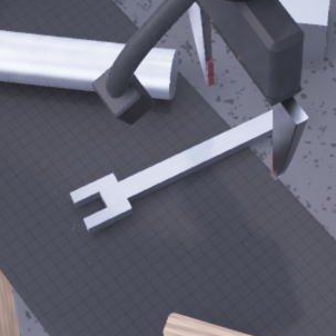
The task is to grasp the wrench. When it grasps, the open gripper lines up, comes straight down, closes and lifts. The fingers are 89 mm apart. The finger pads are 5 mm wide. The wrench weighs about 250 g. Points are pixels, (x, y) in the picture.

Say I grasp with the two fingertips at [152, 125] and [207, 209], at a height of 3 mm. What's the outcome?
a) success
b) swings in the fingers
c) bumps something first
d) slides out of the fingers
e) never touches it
a
